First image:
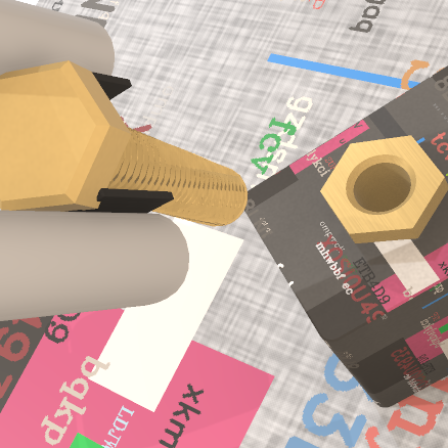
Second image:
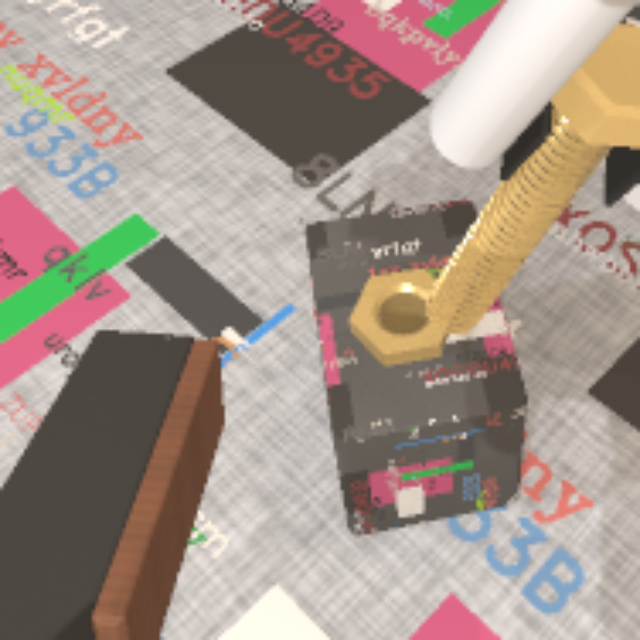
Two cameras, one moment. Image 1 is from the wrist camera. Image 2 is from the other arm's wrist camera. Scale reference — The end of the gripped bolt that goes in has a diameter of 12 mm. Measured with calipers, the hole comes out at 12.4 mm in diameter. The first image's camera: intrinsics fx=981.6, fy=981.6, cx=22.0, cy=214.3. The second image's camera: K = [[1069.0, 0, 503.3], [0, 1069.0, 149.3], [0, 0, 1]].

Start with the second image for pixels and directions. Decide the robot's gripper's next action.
Tilt the gripped bolt's top 20° to the left and 6° further from the camera, pivoting on its bottom. Shift the gripped bolt 10.3 mm to the left and 27.6 mm further from the camera. Then guide it straight in.
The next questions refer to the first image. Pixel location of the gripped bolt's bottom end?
[219, 197]
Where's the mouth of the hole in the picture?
[380, 184]
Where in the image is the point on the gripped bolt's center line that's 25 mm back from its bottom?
[173, 182]
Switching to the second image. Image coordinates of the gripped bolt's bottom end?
[451, 309]
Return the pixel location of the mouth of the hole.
[404, 309]
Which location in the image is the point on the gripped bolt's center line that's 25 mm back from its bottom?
[498, 243]
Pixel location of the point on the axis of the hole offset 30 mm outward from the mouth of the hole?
[398, 231]
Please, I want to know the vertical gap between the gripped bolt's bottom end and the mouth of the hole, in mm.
38.2
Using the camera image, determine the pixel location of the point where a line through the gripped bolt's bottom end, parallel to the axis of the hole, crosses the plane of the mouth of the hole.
[452, 408]
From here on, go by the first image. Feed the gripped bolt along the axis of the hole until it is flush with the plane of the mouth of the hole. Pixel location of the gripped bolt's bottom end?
[280, 273]
